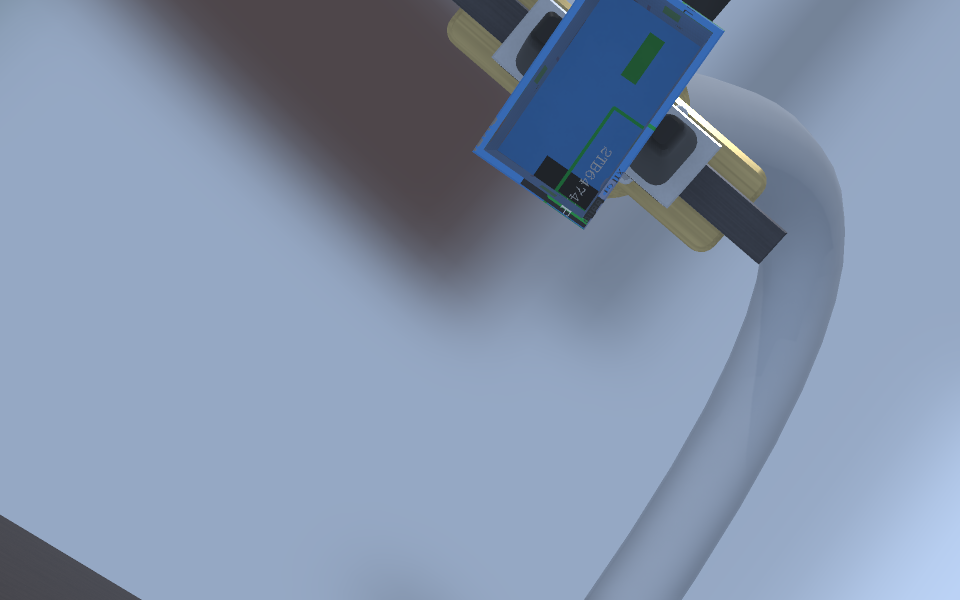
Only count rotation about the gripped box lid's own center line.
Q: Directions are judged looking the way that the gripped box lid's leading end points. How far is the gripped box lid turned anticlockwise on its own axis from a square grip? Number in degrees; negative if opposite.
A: -6
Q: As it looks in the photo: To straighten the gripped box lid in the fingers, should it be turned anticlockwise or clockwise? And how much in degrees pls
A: clockwise, 6°
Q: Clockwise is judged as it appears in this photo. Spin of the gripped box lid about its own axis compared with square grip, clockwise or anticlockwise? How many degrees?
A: anticlockwise, 6°
